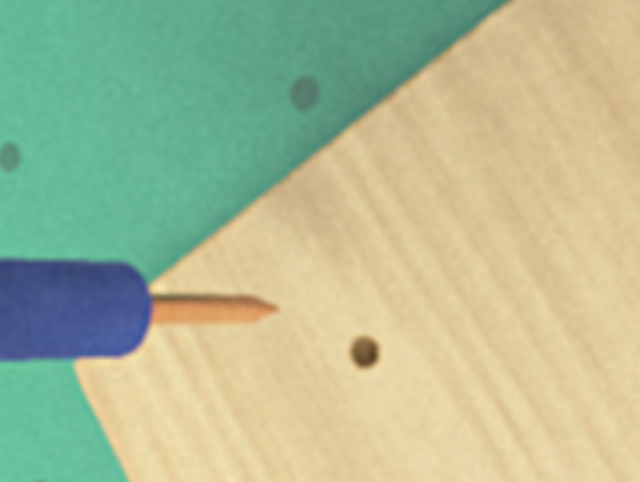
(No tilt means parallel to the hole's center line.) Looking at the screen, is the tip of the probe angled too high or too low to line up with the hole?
Too low
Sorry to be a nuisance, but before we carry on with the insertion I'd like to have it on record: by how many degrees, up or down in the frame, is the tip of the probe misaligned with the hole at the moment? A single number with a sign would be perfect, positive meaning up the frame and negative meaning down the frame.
-2°
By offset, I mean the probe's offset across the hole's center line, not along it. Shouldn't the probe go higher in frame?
No
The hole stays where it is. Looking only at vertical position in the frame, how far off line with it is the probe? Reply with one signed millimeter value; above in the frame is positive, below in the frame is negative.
+5.6 mm
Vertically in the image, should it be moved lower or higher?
Lower
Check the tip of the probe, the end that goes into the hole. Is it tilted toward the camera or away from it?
Toward the camera
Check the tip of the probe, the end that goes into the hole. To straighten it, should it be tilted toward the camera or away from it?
Away from it
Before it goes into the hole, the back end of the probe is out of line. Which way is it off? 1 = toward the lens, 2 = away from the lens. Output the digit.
2
